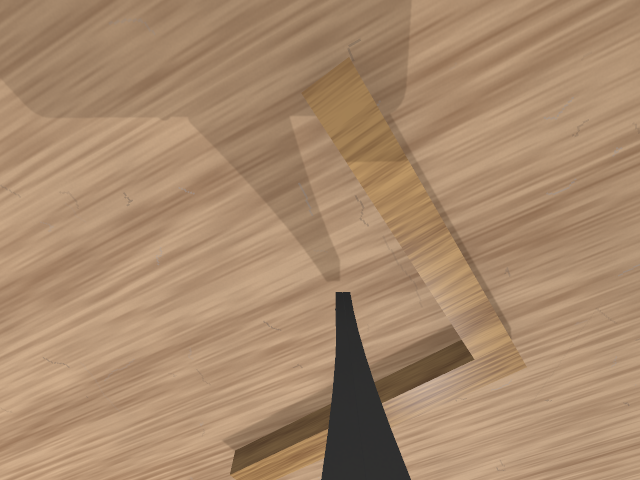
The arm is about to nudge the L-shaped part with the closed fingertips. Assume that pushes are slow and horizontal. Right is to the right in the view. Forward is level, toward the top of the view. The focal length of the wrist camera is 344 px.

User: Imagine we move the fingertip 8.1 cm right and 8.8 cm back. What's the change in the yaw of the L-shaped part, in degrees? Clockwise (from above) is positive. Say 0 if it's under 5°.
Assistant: 0

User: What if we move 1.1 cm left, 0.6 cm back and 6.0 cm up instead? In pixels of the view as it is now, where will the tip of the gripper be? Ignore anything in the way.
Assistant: (315, 441)

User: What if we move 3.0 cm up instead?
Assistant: (348, 347)

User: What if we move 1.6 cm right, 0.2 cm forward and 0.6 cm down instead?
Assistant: (377, 286)
